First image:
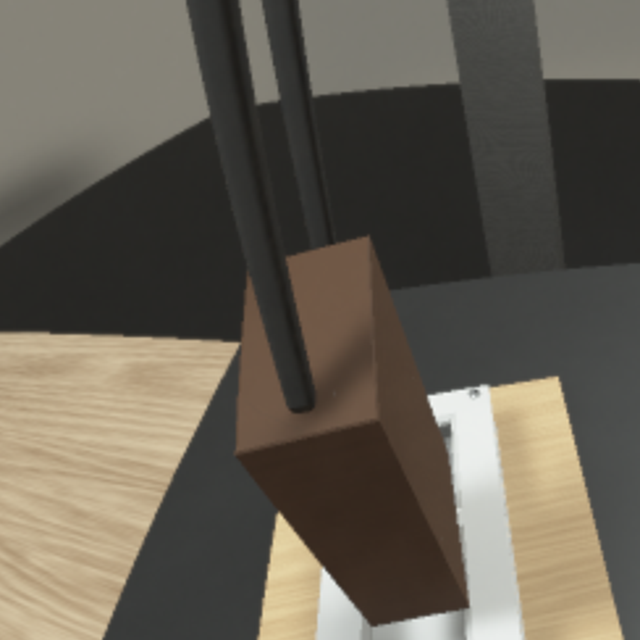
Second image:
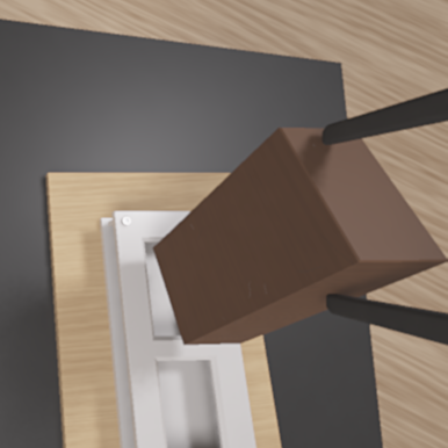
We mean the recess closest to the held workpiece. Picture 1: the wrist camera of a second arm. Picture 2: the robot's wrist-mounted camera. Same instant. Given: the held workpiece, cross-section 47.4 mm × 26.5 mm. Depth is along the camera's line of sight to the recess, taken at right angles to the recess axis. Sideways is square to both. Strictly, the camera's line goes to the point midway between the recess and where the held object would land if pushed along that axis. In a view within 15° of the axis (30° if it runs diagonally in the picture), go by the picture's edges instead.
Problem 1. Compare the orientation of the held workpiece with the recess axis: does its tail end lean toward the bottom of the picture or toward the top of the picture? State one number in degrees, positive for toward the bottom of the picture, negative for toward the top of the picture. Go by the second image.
-18
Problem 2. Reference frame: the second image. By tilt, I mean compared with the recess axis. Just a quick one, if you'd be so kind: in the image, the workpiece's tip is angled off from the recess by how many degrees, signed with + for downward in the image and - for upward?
+18°
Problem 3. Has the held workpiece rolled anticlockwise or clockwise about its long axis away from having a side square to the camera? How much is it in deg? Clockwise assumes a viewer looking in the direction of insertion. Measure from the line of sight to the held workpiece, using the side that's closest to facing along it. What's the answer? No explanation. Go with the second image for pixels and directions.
clockwise, 27 deg
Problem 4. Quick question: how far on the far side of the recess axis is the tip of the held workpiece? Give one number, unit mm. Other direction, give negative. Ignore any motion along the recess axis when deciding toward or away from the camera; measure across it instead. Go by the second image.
-3.9
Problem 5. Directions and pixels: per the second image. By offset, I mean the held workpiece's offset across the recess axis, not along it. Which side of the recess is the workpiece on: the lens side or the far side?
the lens side
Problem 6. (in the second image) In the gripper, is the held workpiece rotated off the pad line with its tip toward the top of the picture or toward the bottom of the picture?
down
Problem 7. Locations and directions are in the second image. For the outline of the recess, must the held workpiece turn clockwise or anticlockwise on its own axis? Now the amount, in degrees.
0 deg
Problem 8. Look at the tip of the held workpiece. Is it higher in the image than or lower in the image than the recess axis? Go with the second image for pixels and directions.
lower
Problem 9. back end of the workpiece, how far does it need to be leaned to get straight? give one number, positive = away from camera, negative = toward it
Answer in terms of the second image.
-3°
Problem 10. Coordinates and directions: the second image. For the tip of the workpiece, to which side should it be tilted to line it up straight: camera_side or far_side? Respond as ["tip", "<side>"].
["tip", "far_side"]
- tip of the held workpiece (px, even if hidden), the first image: (411, 538)
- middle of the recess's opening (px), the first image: (414, 597)
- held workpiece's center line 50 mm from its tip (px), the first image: (357, 436)
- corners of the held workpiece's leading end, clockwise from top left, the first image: (362, 476), (448, 457), (468, 607), (373, 625)
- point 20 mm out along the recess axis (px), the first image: (397, 548)
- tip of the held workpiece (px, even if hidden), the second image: (193, 293)
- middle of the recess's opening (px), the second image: (176, 287)
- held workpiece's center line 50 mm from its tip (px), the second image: (270, 243)
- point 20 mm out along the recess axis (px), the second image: (201, 284)
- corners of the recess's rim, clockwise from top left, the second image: (145, 240), (196, 240), (209, 335), (156, 336)
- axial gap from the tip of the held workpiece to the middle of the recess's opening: 19.1 mm
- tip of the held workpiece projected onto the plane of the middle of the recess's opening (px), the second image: (170, 295)
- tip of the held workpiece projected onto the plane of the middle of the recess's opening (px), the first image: (426, 585)
